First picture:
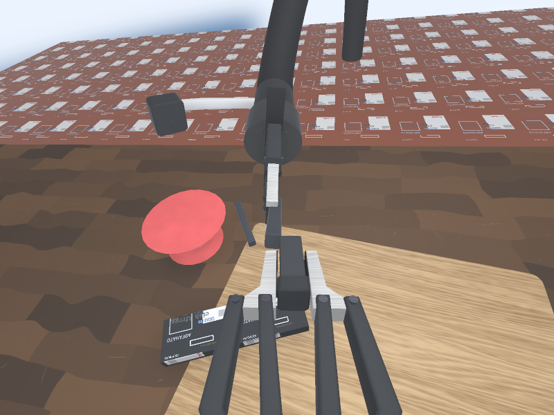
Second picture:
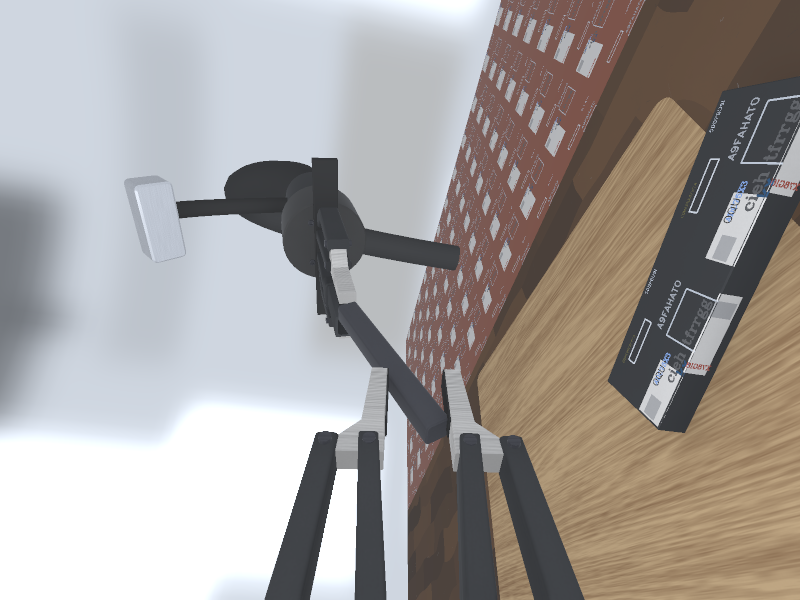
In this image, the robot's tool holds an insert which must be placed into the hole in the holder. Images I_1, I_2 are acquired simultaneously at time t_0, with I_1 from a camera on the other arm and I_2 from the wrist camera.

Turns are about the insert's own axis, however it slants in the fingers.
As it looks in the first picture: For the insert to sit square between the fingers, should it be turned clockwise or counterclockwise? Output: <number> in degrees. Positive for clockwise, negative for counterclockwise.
1
